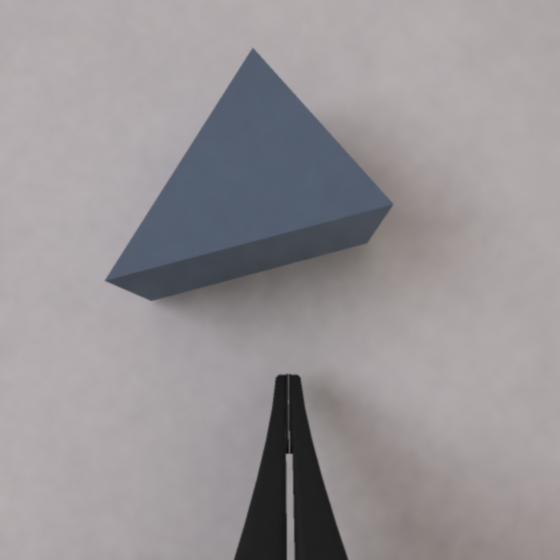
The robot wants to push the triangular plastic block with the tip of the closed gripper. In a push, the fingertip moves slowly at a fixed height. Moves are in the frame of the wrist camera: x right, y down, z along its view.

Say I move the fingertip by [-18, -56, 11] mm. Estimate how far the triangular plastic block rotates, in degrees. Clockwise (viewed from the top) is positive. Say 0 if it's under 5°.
17

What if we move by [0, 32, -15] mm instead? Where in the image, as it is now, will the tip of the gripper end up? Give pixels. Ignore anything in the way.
[289, 489]

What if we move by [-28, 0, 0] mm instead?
[211, 377]

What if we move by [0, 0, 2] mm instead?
[288, 377]

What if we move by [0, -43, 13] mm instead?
[287, 259]
